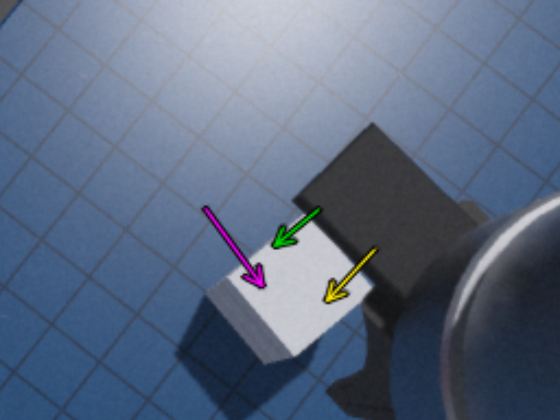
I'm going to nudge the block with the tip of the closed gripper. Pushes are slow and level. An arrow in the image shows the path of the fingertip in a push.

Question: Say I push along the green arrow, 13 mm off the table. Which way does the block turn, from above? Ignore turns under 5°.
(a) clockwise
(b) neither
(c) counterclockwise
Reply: c
